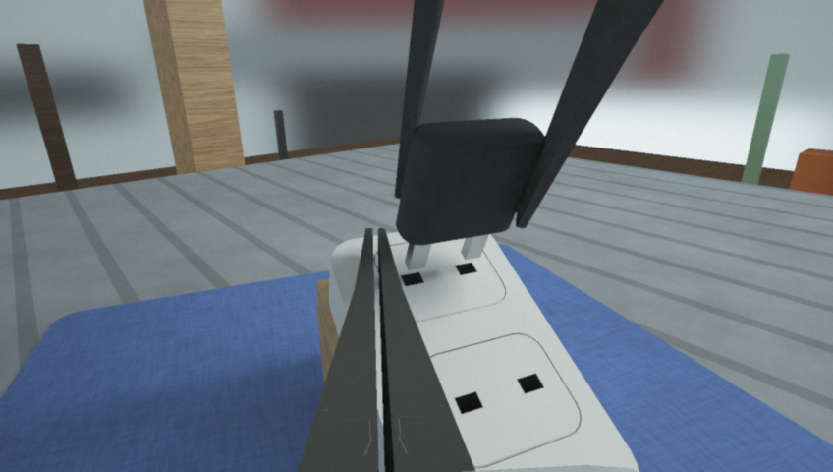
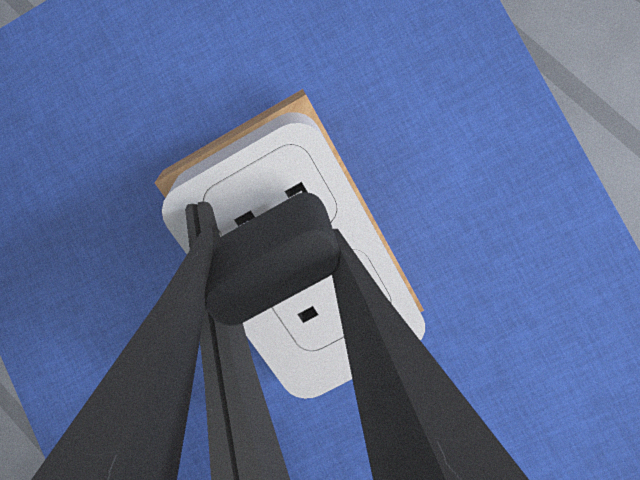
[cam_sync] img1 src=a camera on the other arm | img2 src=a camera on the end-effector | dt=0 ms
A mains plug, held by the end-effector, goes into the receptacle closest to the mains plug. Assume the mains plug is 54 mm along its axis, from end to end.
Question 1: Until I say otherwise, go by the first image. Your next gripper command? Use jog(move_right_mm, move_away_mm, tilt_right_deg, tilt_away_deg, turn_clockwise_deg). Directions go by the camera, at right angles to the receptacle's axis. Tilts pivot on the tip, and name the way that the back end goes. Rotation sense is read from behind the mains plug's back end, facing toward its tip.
jog(0.4, 0.4, 0, 0, 0)
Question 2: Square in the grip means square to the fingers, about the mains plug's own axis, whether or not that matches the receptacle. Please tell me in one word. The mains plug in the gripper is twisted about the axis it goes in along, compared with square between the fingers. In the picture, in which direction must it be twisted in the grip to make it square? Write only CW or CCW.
CW
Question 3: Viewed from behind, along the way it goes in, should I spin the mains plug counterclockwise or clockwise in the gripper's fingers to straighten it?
clockwise
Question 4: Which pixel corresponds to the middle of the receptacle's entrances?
[439, 273]
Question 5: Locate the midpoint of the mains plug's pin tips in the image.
[443, 260]
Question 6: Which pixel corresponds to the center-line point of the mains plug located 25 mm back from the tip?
[459, 209]
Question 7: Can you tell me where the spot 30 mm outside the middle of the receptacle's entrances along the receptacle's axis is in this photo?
[458, 214]
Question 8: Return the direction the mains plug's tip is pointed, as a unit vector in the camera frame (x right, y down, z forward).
[-0.16, 0.69, 0.70]
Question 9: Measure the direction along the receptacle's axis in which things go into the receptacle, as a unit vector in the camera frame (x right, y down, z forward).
[-0.16, 0.69, 0.70]
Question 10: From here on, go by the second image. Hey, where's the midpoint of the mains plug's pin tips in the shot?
[270, 214]
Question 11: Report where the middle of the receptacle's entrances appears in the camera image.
[271, 206]
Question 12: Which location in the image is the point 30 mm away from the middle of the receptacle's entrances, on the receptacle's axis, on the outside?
[272, 236]
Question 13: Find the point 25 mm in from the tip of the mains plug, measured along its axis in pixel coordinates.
[270, 240]
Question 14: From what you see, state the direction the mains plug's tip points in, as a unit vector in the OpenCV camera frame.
[-0.09, -0.38, 0.92]
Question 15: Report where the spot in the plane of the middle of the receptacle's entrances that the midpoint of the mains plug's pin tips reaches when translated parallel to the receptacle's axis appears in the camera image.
[269, 207]
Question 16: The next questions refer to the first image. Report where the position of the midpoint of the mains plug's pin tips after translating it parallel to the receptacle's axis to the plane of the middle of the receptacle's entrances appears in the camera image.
[438, 274]
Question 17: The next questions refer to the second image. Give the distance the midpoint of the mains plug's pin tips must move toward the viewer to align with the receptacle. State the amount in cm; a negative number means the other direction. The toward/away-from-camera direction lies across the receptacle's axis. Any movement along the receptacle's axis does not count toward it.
0.0
